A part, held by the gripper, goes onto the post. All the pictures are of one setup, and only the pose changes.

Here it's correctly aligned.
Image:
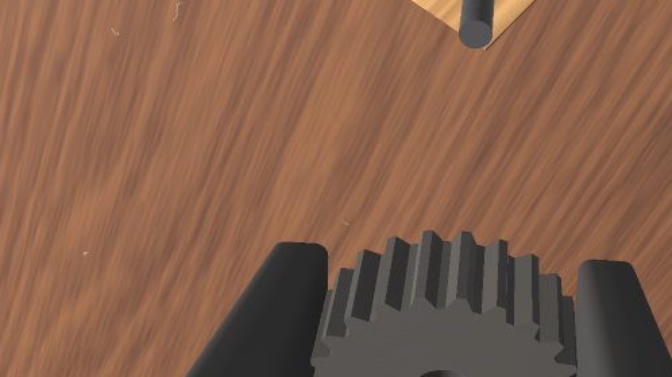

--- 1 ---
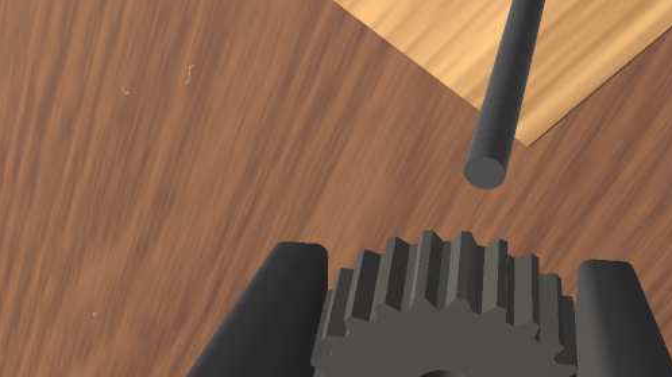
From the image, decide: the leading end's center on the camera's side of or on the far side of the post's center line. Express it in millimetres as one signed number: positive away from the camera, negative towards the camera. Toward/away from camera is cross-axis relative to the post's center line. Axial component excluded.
1.3
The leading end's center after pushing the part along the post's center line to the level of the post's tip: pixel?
(485, 181)

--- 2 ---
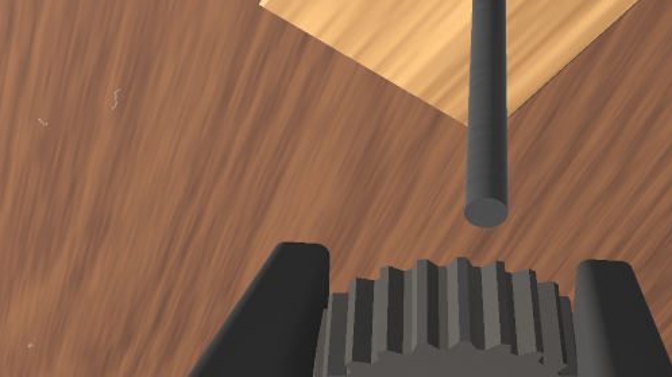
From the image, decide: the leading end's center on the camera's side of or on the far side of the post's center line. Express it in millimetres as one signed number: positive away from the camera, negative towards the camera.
-1.7
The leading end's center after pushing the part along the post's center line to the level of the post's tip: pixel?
(452, 203)

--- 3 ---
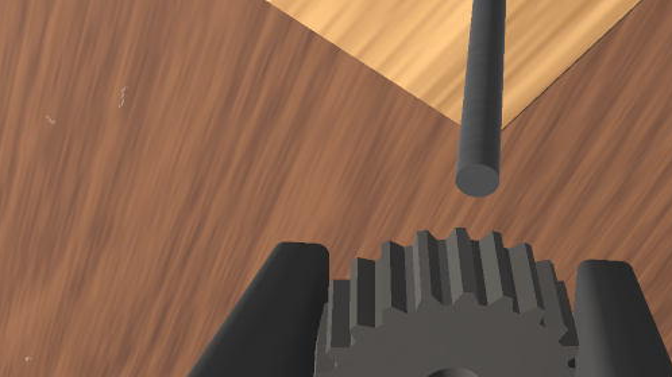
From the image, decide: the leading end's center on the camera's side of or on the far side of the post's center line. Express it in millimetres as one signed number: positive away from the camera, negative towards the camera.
3.4
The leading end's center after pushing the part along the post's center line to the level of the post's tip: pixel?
(456, 198)

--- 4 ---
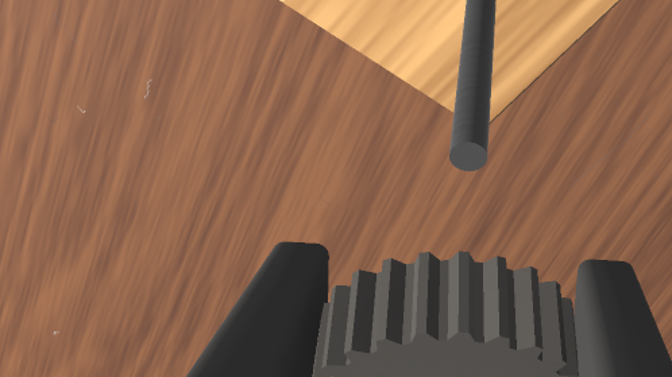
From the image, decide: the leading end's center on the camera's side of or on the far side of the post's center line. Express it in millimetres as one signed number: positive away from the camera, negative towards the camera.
-6.4
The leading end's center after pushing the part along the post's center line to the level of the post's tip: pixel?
(466, 122)

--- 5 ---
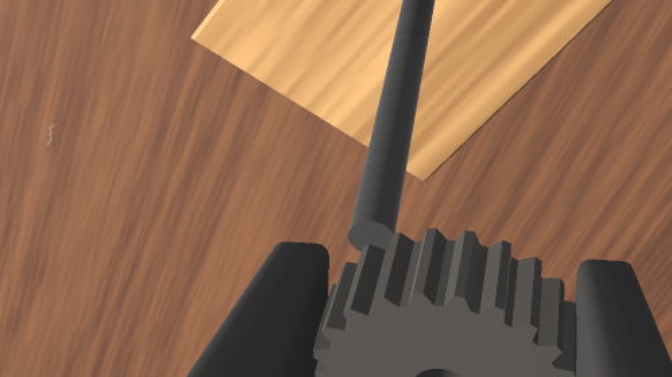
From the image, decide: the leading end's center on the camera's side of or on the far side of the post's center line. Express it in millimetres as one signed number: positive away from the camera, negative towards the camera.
-1.7
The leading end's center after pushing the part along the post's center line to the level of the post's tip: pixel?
(460, 239)

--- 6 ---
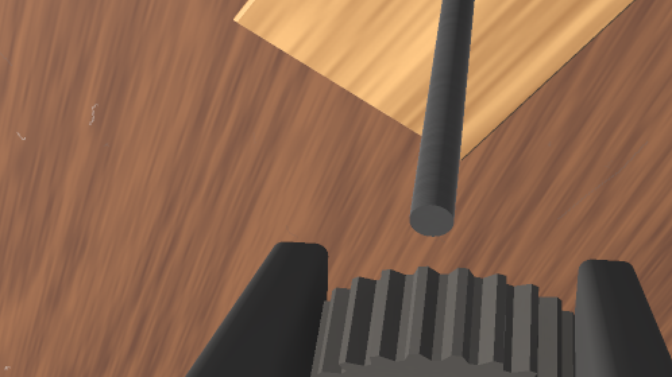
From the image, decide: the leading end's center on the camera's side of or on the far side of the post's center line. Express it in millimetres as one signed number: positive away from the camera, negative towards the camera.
-1.4
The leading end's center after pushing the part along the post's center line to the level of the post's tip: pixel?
(459, 215)

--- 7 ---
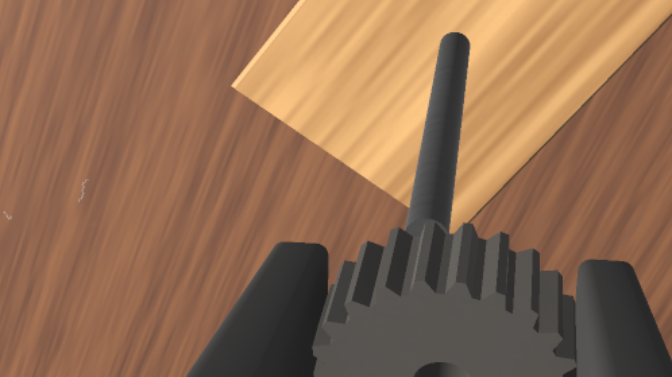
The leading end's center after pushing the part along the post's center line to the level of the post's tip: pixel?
(459, 239)
